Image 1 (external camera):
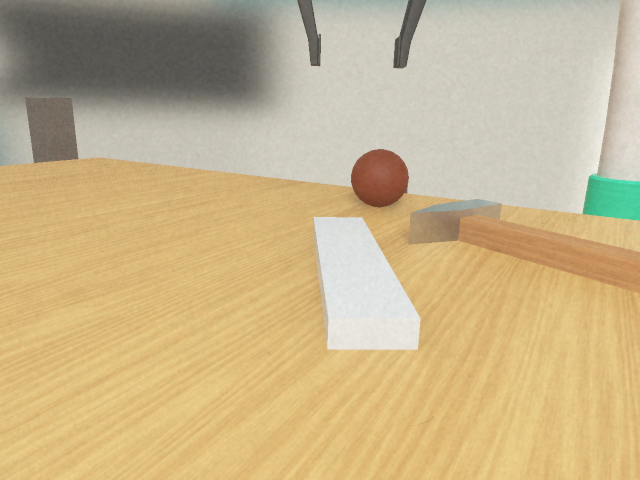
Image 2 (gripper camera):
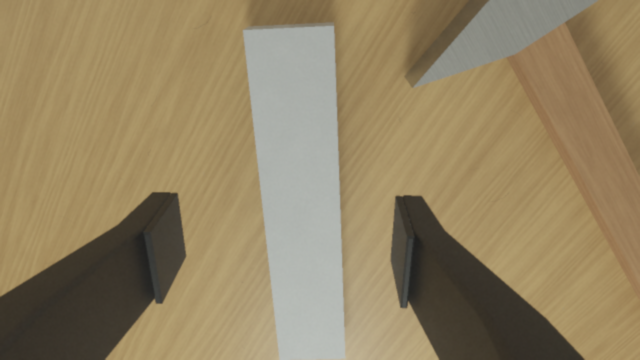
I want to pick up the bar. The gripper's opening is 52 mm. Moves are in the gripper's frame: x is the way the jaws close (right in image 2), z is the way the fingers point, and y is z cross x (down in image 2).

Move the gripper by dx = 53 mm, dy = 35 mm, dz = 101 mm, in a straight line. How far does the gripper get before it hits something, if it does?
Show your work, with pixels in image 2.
Path of the gripper's tip: [287, 226] to [419, 185]
Height above the table: 131 mm to 31 mm
Nothing is in the way.
Answer: All the way
